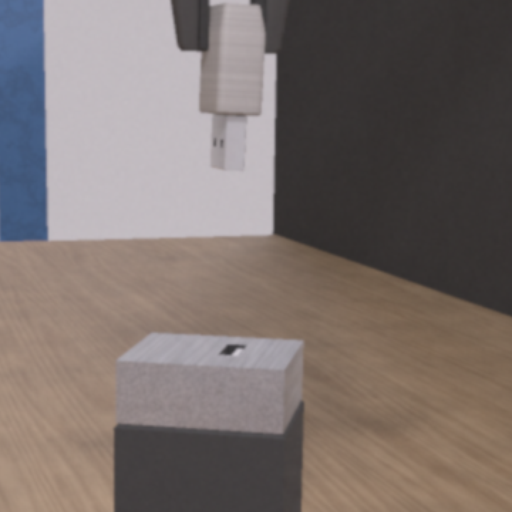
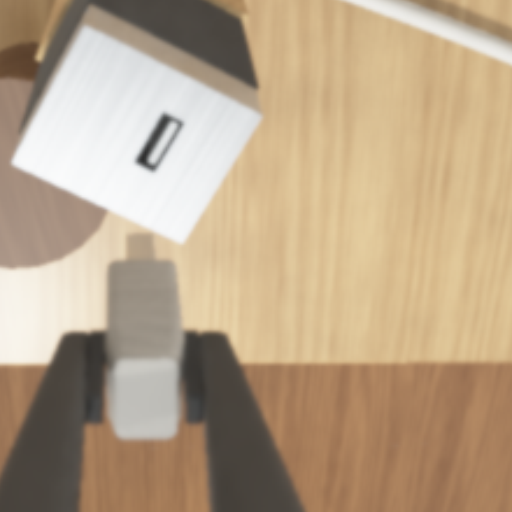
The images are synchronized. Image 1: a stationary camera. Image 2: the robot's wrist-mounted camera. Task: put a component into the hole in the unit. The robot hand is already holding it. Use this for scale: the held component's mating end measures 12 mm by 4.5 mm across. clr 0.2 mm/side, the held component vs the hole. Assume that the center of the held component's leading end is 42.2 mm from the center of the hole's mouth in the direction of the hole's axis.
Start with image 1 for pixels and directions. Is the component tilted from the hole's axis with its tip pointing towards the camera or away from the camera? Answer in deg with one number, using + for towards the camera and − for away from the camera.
1

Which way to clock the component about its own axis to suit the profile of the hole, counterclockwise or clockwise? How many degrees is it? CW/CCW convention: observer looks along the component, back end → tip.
clockwise, 28°

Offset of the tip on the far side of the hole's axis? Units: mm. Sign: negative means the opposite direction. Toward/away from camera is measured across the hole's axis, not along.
-3.9

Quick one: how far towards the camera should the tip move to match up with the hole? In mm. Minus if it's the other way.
-3.9

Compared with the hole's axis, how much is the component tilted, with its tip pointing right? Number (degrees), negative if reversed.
-2

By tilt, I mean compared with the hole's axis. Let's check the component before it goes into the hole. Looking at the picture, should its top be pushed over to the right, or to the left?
Left

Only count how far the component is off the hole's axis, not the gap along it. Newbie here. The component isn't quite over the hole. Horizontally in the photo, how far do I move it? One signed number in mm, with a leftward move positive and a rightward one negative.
-1.9 mm

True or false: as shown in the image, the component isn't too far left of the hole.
False

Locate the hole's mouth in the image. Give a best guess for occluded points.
(232, 349)

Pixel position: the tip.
(226, 169)

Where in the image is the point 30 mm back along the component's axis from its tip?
(233, 30)

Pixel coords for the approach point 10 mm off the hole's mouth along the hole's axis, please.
(233, 307)

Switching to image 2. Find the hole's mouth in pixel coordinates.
(158, 142)

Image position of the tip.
(139, 265)

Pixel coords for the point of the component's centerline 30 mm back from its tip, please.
(144, 376)

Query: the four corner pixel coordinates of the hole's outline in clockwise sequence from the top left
(163, 111), (185, 122), (154, 173), (132, 163)

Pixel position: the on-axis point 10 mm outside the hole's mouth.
(158, 164)

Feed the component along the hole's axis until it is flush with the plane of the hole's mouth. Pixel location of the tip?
(143, 157)

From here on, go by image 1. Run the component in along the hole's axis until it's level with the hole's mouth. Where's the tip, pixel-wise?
(224, 353)
